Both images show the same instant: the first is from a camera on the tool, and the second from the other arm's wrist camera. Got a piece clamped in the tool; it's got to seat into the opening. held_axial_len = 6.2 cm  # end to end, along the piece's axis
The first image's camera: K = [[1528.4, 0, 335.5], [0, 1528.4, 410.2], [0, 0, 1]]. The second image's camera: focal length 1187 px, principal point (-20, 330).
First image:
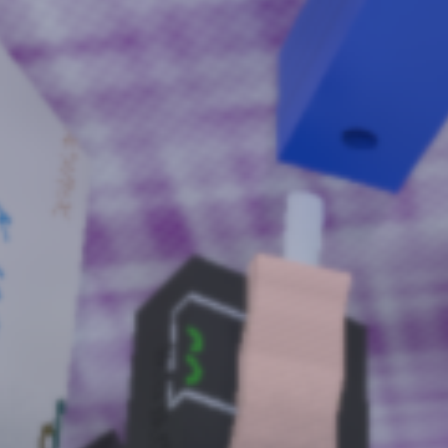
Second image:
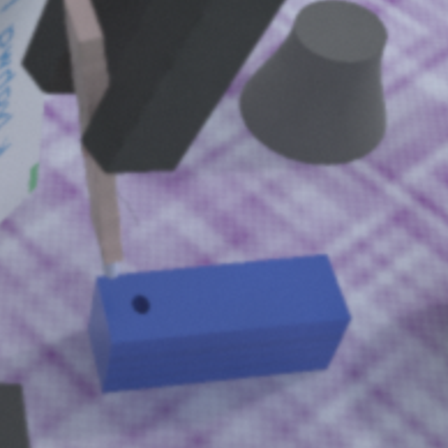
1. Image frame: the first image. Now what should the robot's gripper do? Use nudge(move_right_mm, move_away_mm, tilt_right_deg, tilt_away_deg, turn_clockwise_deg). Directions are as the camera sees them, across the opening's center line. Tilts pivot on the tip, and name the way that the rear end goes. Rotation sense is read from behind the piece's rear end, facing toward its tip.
nudge(6.2, -3.5, 4, -9, 2)

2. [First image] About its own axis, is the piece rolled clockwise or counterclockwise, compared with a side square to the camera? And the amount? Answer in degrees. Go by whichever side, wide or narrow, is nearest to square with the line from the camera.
Hard to tell from this view: somewhere between 32° clockwise and 3° counterclockwise. I'd look again from closer, or from another side.

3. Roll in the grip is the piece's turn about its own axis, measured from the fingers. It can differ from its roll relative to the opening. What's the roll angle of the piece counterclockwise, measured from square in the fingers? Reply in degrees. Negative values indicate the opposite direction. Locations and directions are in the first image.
-16
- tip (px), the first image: (306, 199)
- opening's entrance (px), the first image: (359, 139)
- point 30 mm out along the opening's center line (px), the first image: (363, 354)
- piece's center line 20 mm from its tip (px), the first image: (292, 356)
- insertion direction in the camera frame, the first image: [0.00, -0.84, 0.54]
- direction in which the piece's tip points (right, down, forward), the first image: [0.07, -0.92, 0.40]
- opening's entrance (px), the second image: (140, 304)
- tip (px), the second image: (110, 269)
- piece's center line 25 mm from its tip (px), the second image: (101, 181)
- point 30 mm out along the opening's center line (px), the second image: (164, 199)
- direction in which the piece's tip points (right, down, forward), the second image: [0.15, 0.55, 0.82]
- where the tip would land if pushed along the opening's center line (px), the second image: (107, 288)
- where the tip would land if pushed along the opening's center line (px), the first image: (306, 160)
